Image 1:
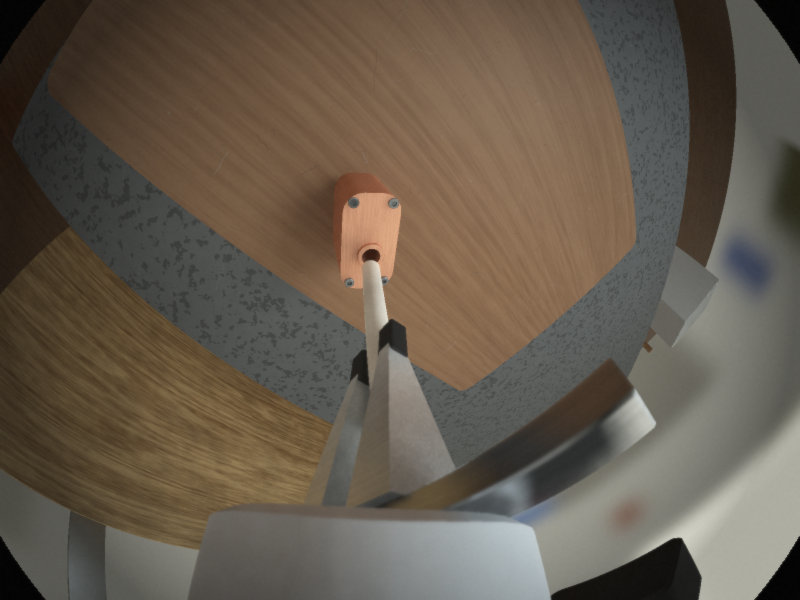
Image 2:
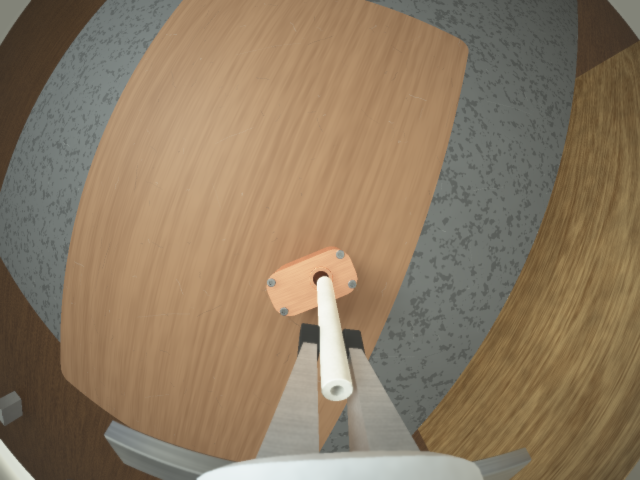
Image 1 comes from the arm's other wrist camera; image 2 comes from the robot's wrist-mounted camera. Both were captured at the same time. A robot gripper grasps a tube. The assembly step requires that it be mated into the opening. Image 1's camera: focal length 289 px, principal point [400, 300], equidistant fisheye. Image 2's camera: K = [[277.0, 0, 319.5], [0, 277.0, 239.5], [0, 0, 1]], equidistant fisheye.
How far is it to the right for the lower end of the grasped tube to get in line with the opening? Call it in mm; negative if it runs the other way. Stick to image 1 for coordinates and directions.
2.7

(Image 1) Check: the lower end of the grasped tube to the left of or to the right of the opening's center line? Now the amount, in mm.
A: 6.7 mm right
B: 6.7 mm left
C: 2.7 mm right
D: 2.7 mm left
D

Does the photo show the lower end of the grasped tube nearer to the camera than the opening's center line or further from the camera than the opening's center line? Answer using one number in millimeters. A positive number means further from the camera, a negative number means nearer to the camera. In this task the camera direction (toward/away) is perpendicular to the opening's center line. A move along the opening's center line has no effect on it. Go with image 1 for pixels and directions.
0.4

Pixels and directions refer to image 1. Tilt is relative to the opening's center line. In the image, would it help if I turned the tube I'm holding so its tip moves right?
No

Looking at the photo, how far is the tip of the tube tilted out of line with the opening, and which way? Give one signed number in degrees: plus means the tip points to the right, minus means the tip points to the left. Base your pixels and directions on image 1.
7°

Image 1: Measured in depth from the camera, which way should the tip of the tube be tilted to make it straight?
Toward the camera

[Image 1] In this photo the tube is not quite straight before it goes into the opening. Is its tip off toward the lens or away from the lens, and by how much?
Away from the lens, 6°
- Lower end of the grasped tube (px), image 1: [370, 268]
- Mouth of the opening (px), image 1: [371, 257]
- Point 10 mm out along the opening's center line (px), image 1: [374, 265]
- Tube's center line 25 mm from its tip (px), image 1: [373, 292]
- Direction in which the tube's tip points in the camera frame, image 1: [-0.14, -0.56, 0.82]
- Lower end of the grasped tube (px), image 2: [324, 283]
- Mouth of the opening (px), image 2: [321, 278]
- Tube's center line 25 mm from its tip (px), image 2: [326, 298]
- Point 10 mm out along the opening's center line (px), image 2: [321, 281]
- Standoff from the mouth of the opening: 10.0 mm
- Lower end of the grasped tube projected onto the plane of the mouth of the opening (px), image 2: [324, 281]
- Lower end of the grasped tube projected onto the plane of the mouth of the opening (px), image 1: [367, 259]
